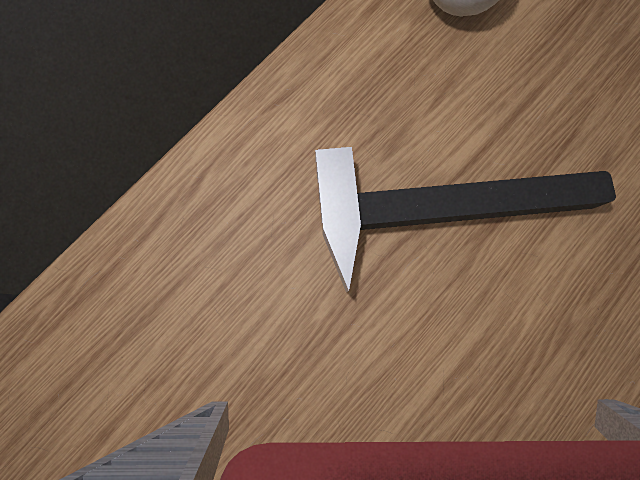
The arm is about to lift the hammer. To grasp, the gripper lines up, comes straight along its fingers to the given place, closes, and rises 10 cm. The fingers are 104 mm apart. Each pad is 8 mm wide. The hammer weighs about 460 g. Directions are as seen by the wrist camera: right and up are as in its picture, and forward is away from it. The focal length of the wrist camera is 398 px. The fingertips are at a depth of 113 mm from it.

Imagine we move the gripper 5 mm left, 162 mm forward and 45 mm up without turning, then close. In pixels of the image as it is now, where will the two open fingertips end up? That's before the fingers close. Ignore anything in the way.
(275, 245) and (426, 245)

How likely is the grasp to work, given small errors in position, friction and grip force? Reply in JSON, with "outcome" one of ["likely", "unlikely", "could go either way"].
{"outcome": "could go either way"}
